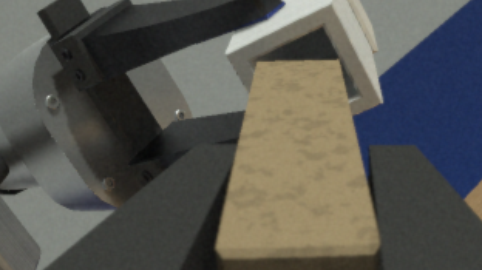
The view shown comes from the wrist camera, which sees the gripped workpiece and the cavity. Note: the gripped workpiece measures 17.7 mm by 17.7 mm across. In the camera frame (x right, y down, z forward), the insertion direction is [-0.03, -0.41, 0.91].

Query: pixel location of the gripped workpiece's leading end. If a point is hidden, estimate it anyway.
(299, 98)
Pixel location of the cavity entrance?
(304, 78)
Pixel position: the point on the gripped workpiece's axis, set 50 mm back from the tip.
(299, 204)
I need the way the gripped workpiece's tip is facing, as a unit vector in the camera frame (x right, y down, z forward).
[-0.07, -0.34, 0.94]
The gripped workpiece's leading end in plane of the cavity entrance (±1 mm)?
no
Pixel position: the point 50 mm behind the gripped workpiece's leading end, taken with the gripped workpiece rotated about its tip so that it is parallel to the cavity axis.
(288, 225)
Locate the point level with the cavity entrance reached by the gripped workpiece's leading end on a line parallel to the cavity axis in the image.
(300, 85)
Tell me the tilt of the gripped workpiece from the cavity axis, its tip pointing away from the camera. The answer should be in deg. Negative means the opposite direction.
4
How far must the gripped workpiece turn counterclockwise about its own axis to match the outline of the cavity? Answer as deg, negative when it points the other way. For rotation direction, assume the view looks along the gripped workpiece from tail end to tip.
26
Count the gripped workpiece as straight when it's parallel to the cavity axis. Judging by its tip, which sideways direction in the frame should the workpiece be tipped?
Right
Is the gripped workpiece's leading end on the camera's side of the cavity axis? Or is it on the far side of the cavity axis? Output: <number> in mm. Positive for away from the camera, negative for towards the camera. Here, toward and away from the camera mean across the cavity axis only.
1.8
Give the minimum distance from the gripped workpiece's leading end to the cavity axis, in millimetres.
2.1 mm
